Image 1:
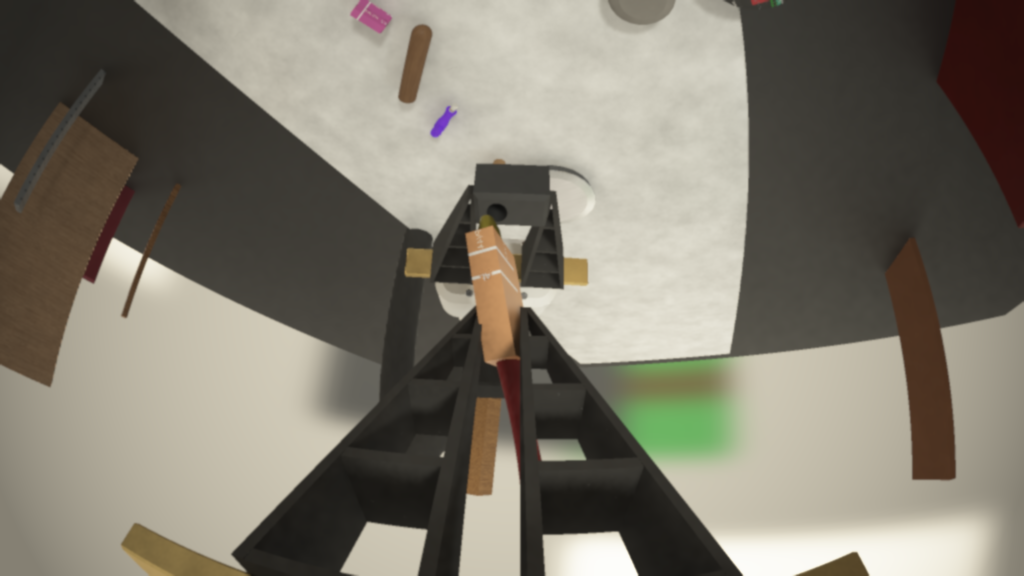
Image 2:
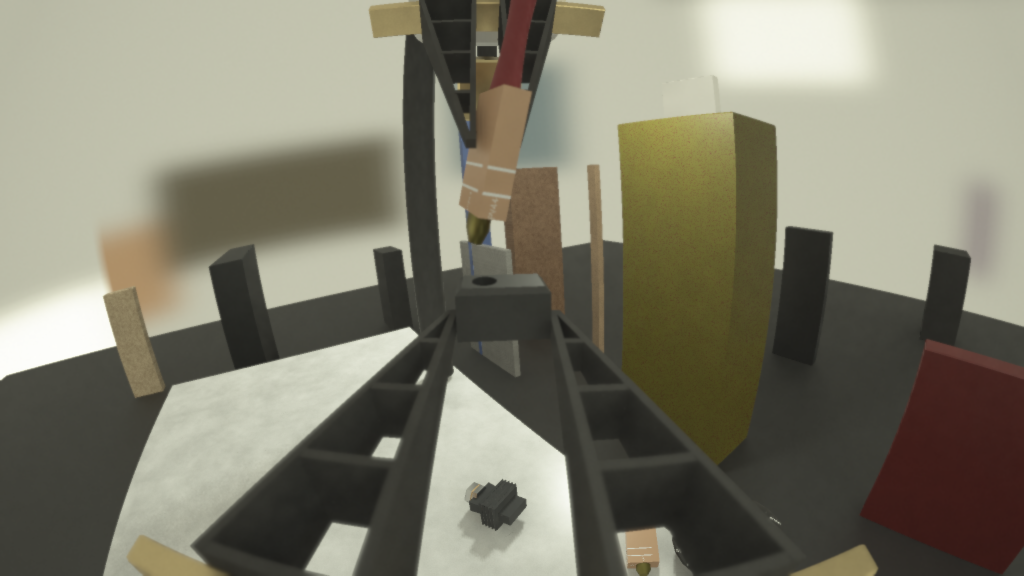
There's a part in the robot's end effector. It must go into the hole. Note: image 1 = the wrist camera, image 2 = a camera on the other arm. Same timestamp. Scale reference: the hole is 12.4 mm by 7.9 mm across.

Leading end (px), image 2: (474, 242)
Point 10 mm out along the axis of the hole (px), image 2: (483, 249)
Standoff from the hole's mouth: 11 mm
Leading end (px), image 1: (487, 220)
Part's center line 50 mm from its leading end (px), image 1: (512, 363)
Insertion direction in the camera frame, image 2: [0.01, 0.97, 0.25]

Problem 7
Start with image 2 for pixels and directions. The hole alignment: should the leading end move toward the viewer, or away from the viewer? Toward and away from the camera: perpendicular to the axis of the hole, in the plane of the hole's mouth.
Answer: Toward
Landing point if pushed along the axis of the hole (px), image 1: (488, 195)
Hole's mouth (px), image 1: (497, 212)

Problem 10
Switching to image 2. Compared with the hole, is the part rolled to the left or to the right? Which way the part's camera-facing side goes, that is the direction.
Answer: Right

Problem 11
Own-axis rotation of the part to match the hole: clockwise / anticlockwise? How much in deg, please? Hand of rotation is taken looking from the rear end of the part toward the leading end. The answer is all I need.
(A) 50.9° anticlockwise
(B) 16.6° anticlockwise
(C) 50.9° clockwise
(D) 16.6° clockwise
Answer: D

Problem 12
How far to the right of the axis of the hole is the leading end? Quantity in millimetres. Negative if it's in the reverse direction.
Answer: -3

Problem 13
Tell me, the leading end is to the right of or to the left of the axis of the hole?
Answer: Left
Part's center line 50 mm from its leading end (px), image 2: (503, 92)

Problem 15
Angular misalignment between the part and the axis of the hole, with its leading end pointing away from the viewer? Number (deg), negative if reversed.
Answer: 3.7

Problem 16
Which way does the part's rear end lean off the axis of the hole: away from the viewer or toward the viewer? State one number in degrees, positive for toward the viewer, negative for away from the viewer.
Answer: 3.7

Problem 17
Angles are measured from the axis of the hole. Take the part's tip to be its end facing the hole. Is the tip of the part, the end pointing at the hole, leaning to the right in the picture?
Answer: No
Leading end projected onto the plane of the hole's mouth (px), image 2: (475, 273)
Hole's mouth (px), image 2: (484, 281)

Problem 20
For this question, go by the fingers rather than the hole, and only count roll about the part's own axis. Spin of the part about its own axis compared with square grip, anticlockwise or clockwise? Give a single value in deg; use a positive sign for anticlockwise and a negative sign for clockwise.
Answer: 15.6
